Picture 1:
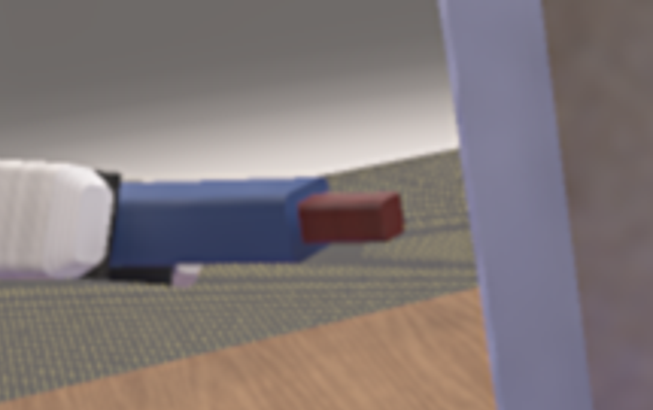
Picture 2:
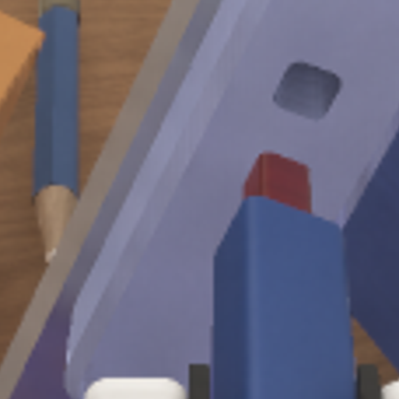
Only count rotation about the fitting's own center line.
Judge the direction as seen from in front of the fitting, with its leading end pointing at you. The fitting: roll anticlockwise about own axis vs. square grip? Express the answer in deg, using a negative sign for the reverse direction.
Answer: 22
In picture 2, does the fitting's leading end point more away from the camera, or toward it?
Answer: away
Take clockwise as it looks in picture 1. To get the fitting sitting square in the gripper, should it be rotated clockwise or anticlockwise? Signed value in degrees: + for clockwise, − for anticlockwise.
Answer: 22
